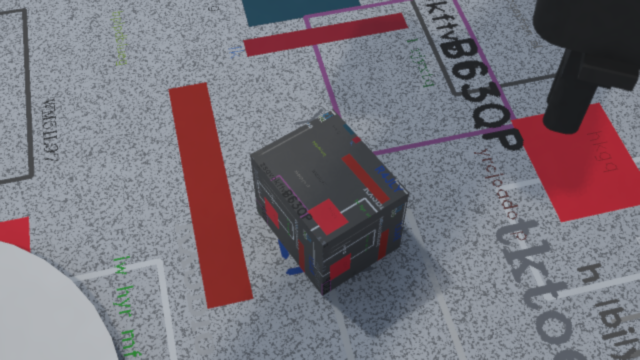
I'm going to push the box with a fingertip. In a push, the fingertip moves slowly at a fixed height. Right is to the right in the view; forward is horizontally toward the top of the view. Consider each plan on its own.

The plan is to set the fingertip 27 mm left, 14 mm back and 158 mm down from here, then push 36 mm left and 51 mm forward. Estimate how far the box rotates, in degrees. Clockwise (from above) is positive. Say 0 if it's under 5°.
-27

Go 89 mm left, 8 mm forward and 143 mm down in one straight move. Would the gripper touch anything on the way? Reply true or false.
true

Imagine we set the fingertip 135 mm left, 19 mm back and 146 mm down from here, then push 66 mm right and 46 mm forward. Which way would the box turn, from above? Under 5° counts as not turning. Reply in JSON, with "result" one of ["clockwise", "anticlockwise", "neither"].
{"result": "anticlockwise"}

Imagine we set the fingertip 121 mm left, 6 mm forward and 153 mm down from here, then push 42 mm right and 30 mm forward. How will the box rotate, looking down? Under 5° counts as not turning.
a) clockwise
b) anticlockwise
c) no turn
b

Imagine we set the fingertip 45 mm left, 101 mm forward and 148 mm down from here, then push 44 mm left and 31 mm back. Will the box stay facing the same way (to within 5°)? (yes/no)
no

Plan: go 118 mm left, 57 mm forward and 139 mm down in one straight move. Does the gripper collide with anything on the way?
Yes
